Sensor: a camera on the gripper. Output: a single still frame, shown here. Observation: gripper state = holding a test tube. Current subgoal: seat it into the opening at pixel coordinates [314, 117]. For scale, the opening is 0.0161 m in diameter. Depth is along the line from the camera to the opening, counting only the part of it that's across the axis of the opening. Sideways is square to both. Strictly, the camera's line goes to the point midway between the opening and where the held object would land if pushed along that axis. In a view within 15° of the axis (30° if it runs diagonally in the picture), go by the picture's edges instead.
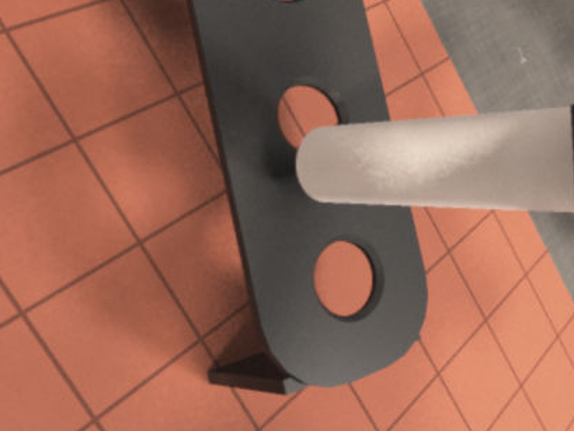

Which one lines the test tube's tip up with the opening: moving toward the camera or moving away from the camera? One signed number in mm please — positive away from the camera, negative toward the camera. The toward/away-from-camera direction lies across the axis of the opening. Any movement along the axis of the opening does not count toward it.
8.7
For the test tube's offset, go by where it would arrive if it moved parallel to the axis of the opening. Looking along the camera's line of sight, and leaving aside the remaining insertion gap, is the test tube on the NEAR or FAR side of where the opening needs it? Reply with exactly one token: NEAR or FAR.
NEAR
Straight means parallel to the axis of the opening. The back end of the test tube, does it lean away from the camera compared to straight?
Yes
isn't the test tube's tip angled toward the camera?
yes
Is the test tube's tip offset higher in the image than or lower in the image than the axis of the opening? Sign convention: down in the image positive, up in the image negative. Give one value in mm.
9.6
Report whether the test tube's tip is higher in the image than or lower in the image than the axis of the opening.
lower
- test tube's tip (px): (322, 164)
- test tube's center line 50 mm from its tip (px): (545, 160)
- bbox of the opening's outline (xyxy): [281, 82, 344, 153]
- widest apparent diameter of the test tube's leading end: 67 px
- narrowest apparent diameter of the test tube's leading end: 51 px
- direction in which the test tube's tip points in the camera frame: [-0.74, 0.01, 0.67]
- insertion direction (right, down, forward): [-0.63, 0.19, 0.75]
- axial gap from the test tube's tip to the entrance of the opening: 8.3 mm
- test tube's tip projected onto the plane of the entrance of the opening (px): (301, 172)
